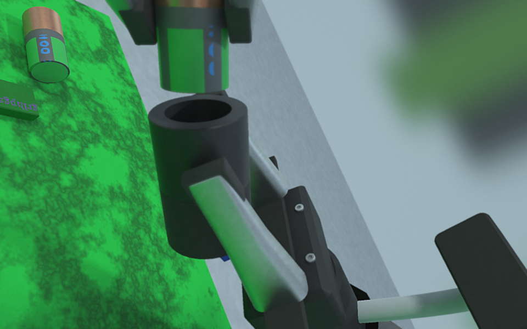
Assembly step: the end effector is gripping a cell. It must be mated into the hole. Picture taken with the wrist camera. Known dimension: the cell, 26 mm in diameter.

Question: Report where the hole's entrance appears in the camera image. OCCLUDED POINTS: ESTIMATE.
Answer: (198, 110)

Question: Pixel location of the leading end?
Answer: (195, 86)

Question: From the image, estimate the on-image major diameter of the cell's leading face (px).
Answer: 68 px

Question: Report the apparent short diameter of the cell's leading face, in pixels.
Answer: 14 px

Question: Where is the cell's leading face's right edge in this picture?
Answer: (228, 86)

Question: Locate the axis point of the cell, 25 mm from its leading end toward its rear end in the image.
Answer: (192, 17)

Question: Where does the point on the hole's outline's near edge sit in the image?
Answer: (199, 122)

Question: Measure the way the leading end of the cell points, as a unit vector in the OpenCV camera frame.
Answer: [-0.03, 0.92, 0.38]

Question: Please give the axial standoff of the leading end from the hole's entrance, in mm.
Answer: 10.9 mm

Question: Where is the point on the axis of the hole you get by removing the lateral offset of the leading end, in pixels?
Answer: (195, 83)

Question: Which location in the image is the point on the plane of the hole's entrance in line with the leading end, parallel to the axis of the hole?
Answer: (197, 113)

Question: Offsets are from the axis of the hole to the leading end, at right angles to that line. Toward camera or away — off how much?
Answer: 3.5 mm toward the camera.

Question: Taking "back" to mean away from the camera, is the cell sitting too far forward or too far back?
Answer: too far forward

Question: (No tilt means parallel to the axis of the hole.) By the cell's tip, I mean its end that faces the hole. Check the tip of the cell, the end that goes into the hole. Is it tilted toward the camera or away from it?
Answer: Toward the camera

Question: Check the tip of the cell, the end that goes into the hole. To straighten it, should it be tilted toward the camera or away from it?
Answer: Away from it

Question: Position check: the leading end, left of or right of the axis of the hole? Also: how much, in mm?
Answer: Left, 0.4 mm

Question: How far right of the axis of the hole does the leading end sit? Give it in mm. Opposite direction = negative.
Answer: -0.4

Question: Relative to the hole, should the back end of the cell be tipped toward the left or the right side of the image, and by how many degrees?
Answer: Toward the left side, 3 degrees

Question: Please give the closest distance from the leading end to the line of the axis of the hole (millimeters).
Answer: 3.5 mm
